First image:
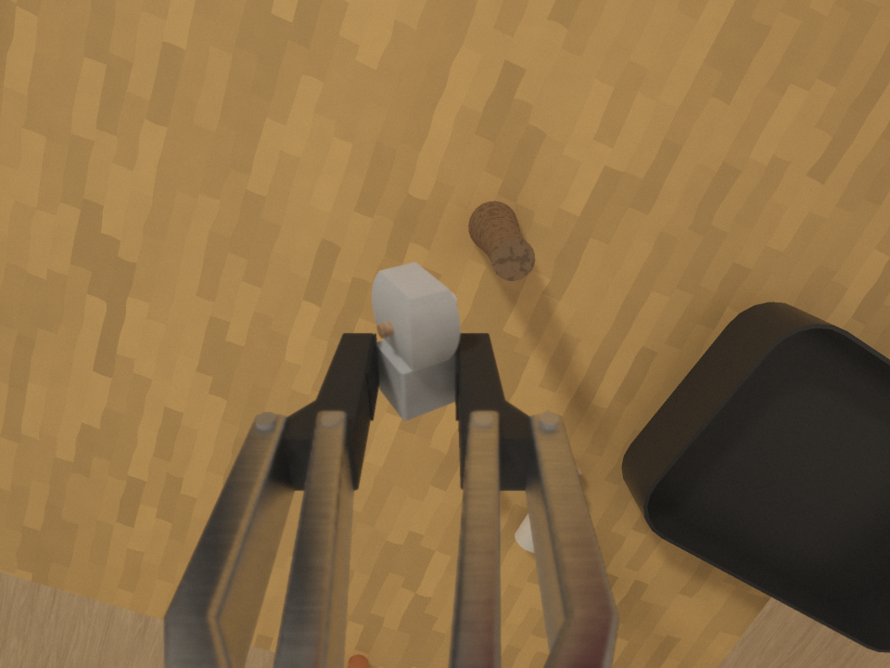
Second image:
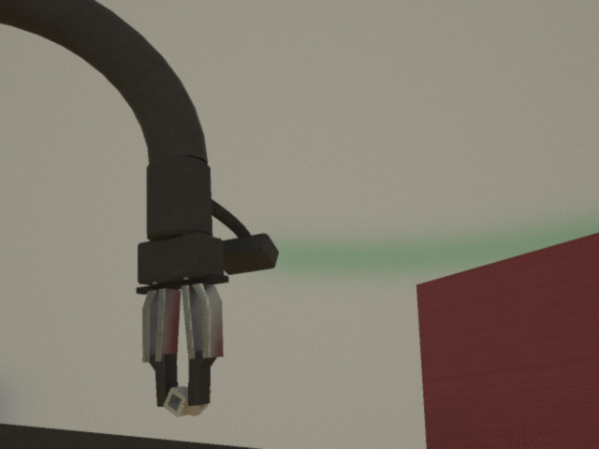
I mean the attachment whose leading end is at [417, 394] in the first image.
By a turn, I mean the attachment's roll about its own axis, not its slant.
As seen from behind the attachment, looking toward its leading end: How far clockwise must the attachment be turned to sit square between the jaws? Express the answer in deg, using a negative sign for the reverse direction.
30

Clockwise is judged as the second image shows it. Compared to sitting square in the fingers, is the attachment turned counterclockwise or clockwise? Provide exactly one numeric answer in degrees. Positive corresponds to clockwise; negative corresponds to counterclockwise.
30

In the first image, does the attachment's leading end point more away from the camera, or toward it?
away
